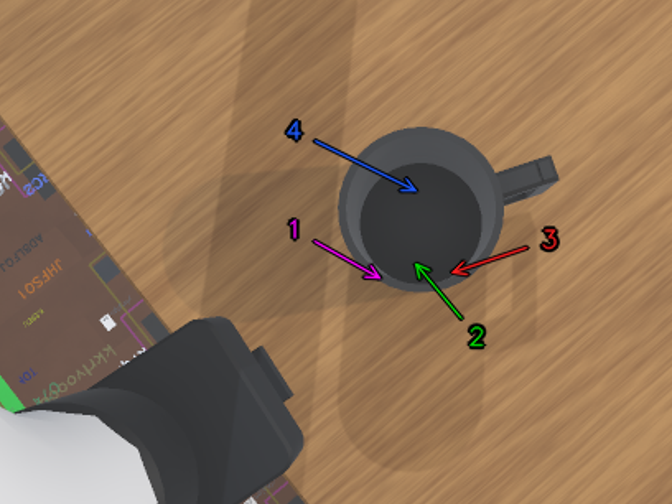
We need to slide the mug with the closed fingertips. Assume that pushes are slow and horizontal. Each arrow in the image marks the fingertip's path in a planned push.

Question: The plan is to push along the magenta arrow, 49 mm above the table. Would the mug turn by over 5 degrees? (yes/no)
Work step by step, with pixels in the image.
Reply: The push goes from (314, 241) to (379, 277).
In the image, it goes mostly right.
The center of mass is at (433, 214).
The push's line passes below the center of mass.
Pushing right, below the center of mass, turns it counterclockwise.
Answer: yes
